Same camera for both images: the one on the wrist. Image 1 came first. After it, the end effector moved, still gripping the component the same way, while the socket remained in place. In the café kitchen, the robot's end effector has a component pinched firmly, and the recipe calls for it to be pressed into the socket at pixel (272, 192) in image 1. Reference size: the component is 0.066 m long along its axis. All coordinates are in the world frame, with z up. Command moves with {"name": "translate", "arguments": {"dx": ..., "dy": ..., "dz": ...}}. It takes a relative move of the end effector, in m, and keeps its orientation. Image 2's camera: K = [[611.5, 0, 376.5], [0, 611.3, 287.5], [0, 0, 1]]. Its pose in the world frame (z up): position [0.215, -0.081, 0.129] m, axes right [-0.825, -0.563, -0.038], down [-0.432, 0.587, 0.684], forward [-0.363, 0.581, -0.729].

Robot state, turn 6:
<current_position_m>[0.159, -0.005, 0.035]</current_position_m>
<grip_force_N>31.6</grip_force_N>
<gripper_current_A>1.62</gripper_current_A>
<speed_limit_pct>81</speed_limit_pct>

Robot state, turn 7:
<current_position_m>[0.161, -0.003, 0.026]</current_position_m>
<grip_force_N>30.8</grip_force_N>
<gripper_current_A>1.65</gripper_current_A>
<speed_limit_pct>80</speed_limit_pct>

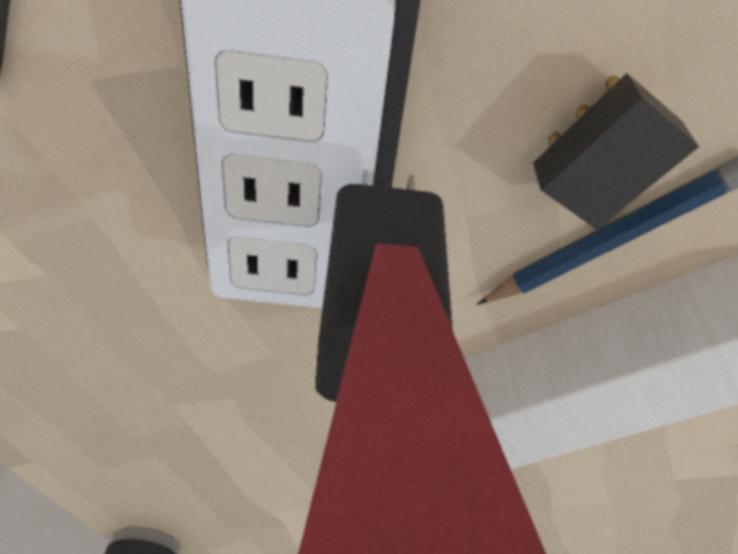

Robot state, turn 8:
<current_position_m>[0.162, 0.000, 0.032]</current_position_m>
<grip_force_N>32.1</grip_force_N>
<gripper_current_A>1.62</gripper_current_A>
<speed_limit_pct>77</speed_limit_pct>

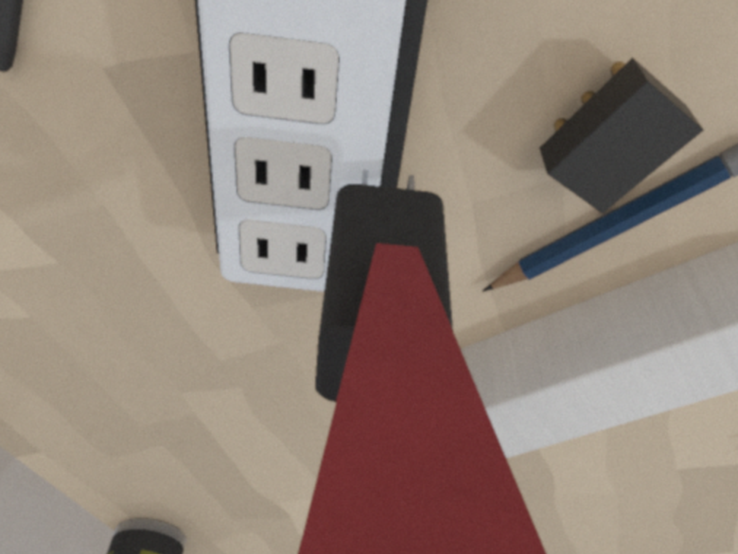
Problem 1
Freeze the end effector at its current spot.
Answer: {"name": "translate", "arguments": {"dx": 0.000, "dy": 0.000, "dz": 0.000}}
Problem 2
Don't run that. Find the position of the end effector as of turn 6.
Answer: [0.159, -0.005, 0.035]
